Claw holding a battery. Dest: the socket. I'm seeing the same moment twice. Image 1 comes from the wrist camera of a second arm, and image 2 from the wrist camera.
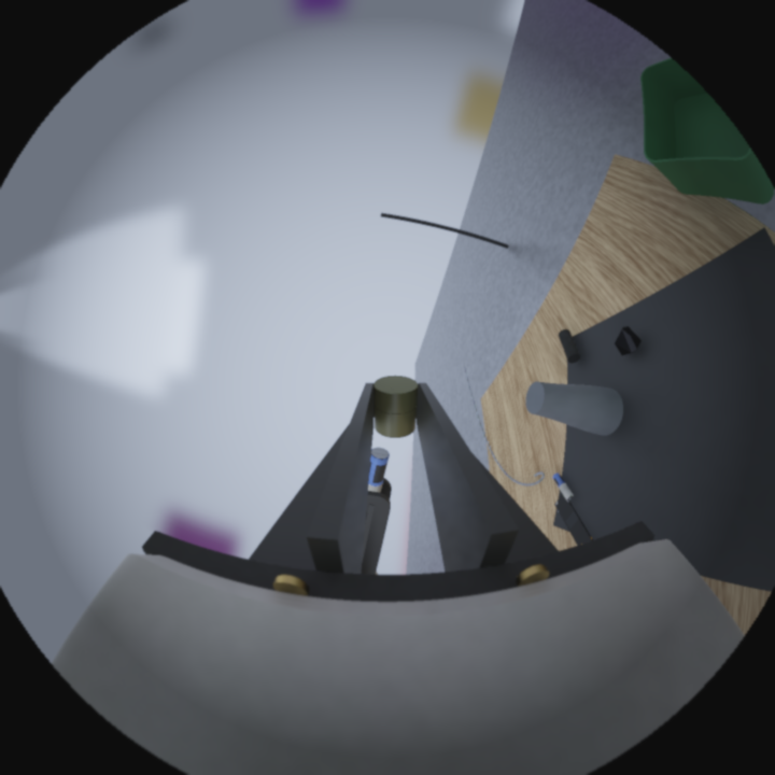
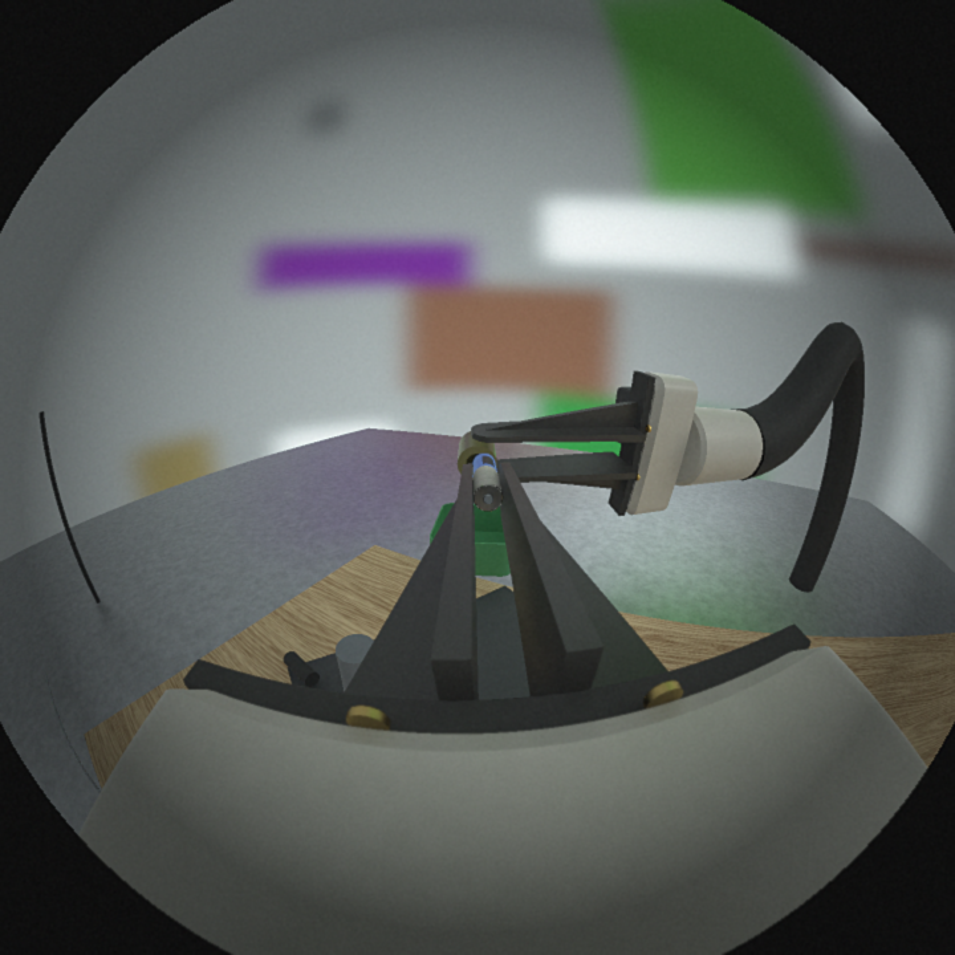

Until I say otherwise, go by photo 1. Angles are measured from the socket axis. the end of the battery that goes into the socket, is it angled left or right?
right
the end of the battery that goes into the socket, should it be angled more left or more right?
left
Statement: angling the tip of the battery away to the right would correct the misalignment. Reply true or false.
false
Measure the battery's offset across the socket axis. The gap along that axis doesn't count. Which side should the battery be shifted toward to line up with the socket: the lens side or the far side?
the far side
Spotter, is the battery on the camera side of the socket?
Yes
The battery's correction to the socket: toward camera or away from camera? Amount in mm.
Away from camera, 3.0 mm.
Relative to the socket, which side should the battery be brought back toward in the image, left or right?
Right
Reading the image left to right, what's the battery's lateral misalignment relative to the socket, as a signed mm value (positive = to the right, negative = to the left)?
-7.8 mm
